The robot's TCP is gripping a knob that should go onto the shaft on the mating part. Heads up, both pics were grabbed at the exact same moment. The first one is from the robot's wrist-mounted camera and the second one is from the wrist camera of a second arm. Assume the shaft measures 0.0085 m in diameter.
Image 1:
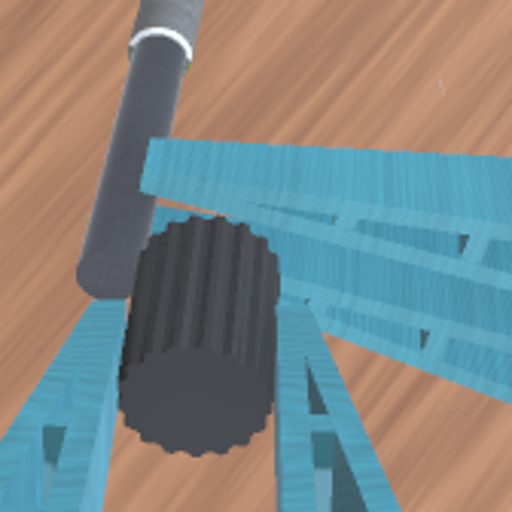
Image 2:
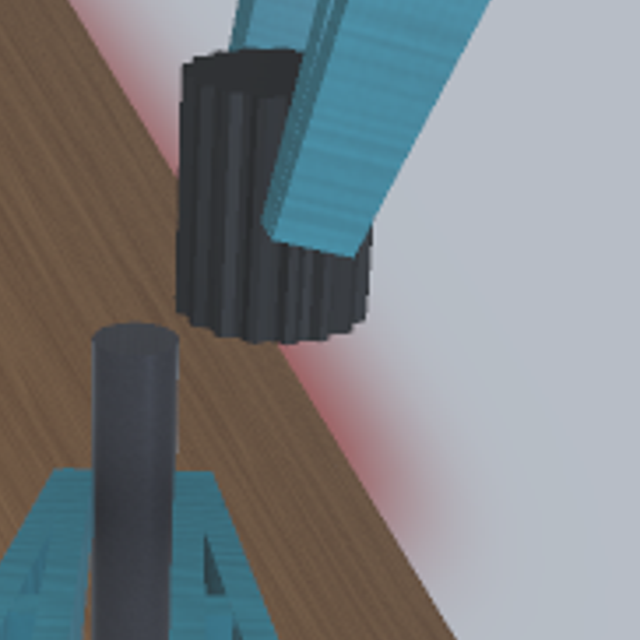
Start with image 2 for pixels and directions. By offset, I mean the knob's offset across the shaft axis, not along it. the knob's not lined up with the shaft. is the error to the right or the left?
to the right

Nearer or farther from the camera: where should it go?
farther
